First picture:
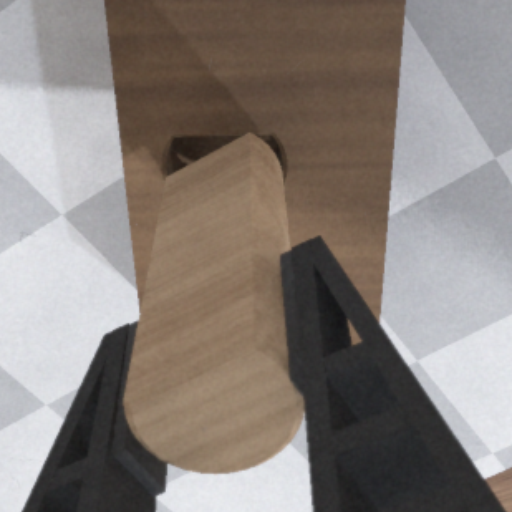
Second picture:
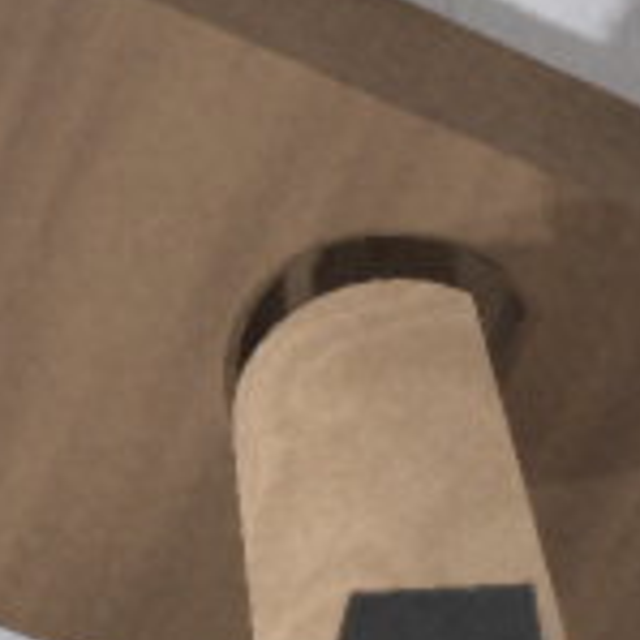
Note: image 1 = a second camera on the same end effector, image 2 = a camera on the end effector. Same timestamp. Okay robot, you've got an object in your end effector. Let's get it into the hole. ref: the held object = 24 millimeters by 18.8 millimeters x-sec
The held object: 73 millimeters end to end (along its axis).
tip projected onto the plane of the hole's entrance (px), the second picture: (390, 381)
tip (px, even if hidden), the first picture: (224, 179)
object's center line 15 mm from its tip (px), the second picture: (411, 521)
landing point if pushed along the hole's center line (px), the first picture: (224, 168)
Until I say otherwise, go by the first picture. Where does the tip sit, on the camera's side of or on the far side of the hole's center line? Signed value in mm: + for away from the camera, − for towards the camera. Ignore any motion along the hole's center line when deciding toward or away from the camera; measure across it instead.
0.2
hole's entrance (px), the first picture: (224, 167)
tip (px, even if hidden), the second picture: (388, 408)
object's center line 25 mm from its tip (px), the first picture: (222, 236)
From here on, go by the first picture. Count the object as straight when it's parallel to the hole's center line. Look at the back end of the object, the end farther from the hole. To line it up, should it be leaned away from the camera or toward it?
Away
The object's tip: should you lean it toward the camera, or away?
toward
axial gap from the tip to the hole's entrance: 4.2 mm
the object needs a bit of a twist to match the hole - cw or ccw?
cw
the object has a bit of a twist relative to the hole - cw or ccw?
ccw
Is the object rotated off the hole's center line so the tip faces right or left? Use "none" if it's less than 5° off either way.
none
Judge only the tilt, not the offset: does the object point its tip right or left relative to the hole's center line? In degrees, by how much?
1° right
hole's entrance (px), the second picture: (392, 382)
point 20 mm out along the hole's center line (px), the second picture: (384, 519)
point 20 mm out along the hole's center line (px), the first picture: (224, 223)
